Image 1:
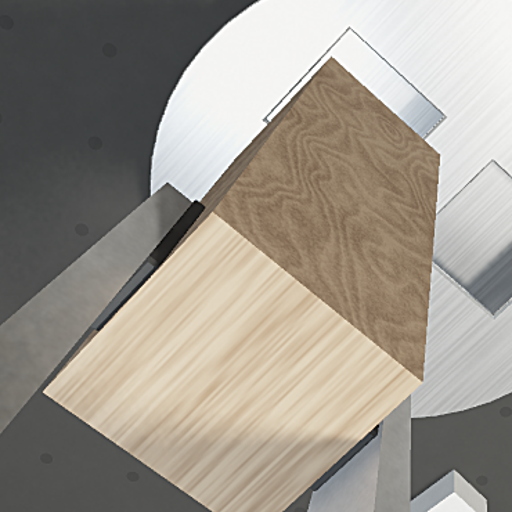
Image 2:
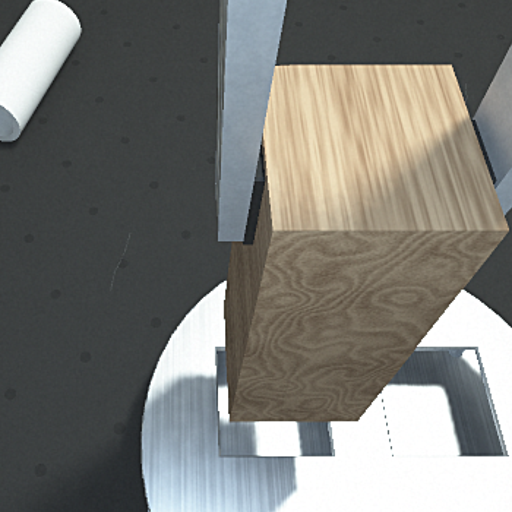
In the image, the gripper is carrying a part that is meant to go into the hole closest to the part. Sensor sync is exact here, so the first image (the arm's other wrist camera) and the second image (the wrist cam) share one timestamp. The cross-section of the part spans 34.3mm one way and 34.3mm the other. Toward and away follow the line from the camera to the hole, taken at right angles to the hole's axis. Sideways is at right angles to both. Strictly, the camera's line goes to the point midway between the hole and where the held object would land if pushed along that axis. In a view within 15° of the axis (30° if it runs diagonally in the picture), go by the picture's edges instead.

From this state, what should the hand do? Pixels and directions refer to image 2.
It's lined up and straight, so slide it straight in.
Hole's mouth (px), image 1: (355, 118)
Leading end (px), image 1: (338, 156)
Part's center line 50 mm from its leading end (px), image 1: (299, 243)
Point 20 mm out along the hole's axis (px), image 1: (345, 139)
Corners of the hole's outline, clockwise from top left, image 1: (349, 29), (444, 117), (360, 201), (265, 120)
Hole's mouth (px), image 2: (272, 399)
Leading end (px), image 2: (286, 360)
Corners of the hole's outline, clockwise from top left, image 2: (216, 348), (318, 348), (333, 454), (220, 454)
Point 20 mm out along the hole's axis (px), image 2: (280, 377)
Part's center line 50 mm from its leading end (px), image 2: (319, 275)
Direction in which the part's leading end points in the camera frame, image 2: [0.00, 0.57, 0.82]
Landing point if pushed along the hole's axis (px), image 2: (272, 398)
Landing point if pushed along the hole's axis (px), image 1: (355, 118)
